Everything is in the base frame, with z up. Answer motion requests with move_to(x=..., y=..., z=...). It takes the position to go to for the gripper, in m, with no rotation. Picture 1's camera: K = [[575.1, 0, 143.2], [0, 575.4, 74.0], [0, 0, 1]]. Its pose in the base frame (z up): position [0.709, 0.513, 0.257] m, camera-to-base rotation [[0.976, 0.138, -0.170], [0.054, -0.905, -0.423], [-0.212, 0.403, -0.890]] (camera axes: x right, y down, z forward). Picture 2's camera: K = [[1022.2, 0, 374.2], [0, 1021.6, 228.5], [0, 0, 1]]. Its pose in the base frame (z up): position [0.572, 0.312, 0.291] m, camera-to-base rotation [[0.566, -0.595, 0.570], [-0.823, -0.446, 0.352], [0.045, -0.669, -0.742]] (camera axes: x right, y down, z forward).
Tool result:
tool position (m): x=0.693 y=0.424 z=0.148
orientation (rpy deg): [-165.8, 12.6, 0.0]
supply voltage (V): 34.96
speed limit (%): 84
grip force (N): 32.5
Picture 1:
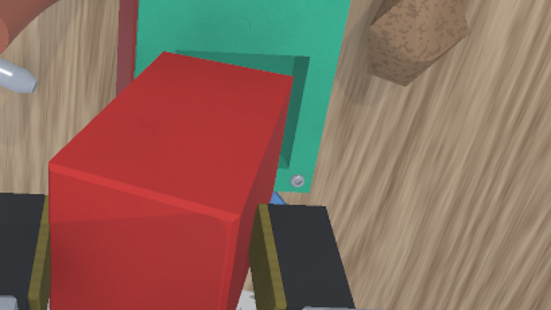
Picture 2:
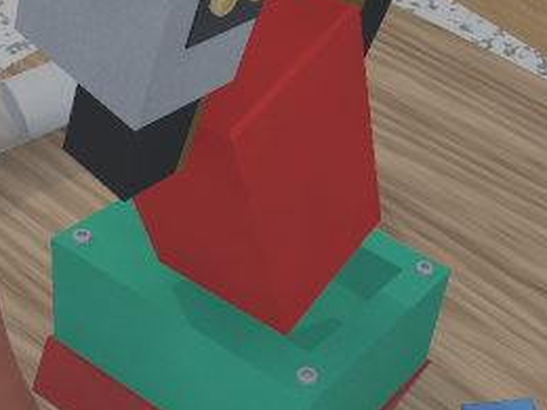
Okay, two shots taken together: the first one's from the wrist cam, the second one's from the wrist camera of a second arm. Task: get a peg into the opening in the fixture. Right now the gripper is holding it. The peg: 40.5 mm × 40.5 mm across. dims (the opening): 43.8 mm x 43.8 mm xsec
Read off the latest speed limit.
84%
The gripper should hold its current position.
move_to(x=0.693, y=0.424, z=0.148)
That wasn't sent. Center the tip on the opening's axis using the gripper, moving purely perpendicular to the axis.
move_to(x=0.700, y=0.421, z=0.146)
